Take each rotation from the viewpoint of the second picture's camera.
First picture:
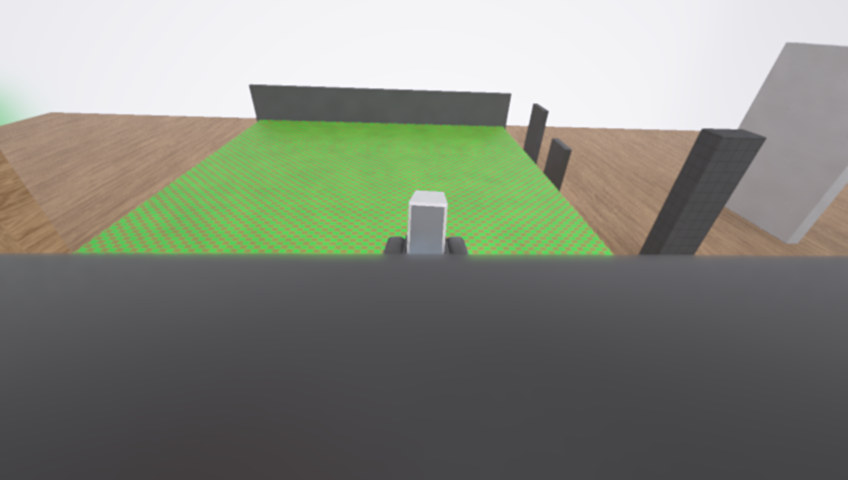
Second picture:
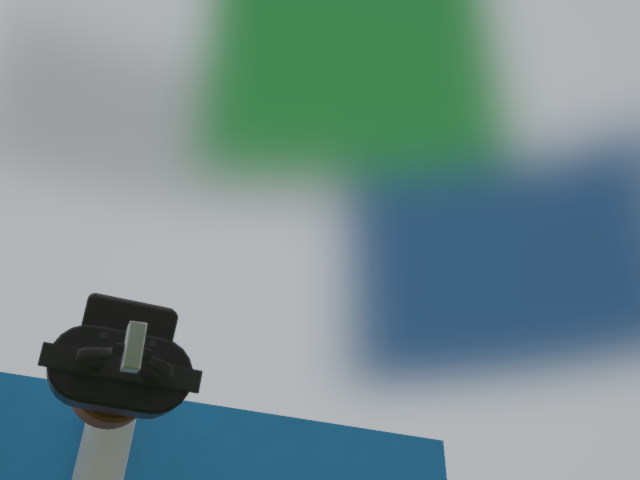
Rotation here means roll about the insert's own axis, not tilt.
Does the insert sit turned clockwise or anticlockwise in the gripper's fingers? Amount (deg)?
3° anticlockwise

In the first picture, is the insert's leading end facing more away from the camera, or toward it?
Away

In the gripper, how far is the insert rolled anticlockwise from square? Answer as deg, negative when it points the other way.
3
